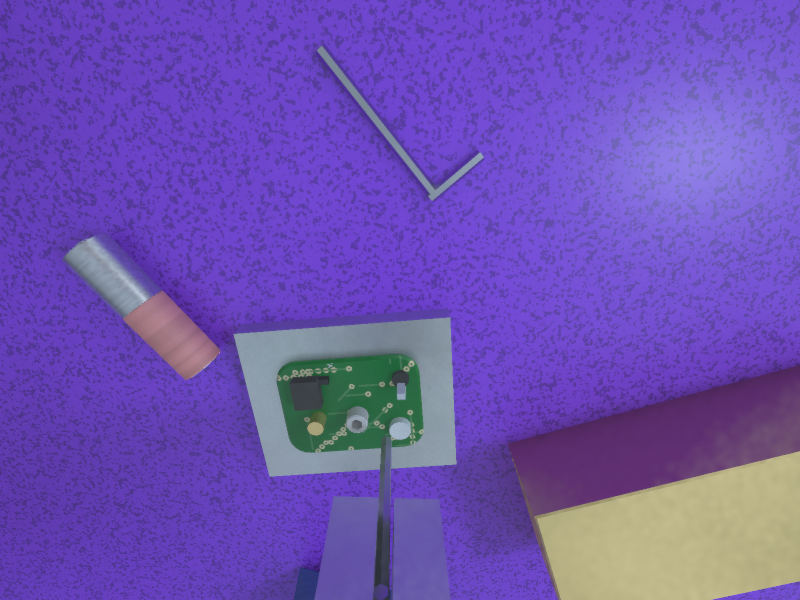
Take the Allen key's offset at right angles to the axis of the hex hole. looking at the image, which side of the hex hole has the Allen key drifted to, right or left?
right
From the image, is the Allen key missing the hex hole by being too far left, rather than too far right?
No
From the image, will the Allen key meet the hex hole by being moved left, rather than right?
Yes
